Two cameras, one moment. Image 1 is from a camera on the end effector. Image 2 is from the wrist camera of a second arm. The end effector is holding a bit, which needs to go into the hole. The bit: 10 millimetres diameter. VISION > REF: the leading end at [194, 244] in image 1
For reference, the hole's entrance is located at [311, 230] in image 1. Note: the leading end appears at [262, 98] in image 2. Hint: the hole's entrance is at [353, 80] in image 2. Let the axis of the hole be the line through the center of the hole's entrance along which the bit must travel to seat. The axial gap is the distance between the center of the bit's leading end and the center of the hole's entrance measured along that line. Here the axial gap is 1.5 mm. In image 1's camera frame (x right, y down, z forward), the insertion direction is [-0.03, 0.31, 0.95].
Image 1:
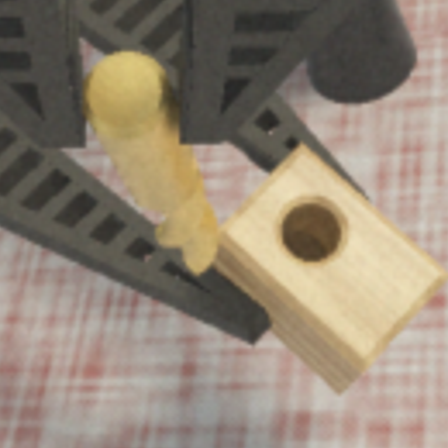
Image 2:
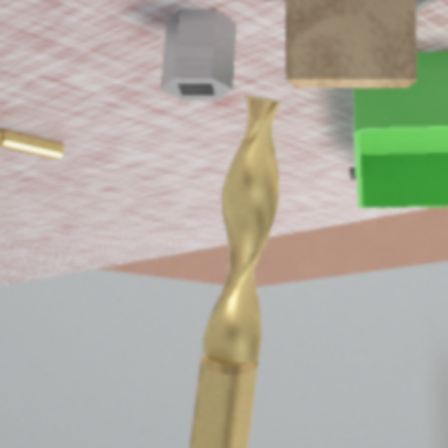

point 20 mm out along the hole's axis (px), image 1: [327, 197]
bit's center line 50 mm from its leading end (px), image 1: [158, 165]
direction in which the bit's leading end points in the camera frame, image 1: [0.10, 0.27, 0.96]
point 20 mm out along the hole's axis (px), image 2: [353, 185]
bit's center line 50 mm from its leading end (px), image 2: [225, 390]
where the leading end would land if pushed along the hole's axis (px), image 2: [262, 89]
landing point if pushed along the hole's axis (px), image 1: [193, 247]
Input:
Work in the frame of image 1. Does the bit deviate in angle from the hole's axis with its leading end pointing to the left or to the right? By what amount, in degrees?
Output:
right, 6 degrees
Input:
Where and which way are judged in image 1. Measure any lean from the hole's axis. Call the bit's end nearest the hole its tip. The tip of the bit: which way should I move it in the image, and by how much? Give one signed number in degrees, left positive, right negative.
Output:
6°
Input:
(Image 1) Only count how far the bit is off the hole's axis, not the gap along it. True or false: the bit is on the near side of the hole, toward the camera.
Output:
True
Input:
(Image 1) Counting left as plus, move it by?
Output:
-18.0 mm
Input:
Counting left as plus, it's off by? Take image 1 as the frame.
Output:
18.0 mm
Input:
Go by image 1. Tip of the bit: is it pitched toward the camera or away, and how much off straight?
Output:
Away, 5°
